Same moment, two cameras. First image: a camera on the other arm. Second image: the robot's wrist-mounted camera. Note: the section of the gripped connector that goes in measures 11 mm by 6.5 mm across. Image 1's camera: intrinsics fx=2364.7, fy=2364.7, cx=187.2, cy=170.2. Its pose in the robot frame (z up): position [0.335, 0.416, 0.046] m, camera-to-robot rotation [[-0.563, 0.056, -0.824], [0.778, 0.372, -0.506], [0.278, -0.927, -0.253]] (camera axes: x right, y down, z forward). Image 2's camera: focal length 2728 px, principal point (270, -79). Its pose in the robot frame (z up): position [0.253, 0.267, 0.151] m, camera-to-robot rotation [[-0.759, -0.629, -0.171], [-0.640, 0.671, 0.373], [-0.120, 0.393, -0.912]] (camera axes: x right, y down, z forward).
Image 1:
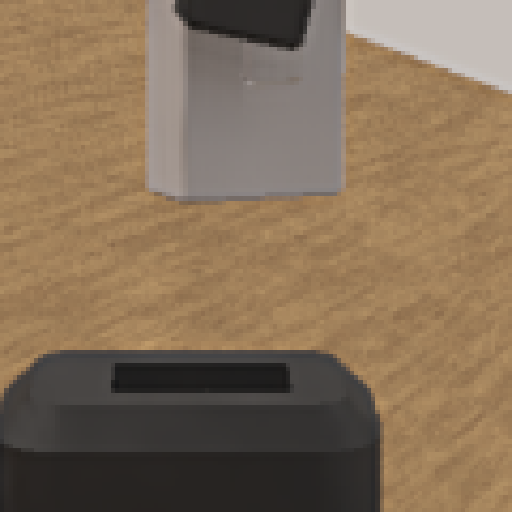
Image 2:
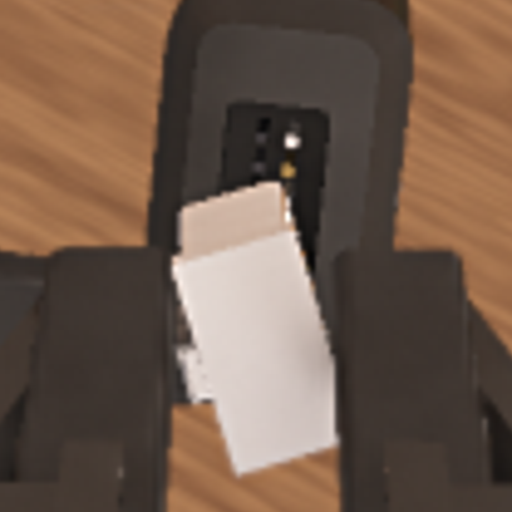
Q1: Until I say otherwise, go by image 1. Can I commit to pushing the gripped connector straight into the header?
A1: No. Tilt the gripped connector's rear end 5° nearer to the camera, pivoting on its leading end. Twist it 23° clockwise, as seen from its rear end. Move the gripped connector 3 mm to the left. Then slide it straight in.

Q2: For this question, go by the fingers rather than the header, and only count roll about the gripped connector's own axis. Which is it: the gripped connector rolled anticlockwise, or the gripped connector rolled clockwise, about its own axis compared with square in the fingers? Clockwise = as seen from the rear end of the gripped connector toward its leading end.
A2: anticlockwise

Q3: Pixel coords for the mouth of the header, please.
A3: (201, 377)

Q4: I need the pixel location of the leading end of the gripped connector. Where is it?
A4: (244, 193)

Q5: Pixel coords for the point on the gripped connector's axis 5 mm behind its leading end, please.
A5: (245, 113)

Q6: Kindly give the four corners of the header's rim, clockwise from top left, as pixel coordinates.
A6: (113, 361), (287, 361), (292, 393), (110, 393)

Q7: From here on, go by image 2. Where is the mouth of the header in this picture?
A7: (270, 189)

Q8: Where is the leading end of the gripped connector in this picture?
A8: (253, 276)

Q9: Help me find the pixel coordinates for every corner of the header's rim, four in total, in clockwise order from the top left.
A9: (228, 99), (332, 110), (313, 279), (210, 267)

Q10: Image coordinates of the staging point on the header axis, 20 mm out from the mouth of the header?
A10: (257, 267)

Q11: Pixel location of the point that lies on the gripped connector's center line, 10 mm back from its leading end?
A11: (260, 323)

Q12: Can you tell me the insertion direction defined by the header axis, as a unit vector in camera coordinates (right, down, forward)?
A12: [0.04, -0.13, 0.99]

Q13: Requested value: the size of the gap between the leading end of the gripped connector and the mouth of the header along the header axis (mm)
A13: 12

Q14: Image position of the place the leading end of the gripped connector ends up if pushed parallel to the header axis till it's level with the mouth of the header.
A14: (261, 229)

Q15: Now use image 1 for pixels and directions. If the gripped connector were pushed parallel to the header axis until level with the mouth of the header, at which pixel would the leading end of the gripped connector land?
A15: (243, 378)

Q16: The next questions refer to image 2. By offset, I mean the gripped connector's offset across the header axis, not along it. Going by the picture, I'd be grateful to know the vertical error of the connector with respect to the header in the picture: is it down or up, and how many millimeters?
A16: Down, 3 mm

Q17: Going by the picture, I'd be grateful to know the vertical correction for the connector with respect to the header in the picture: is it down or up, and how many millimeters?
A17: Up, 3 mm
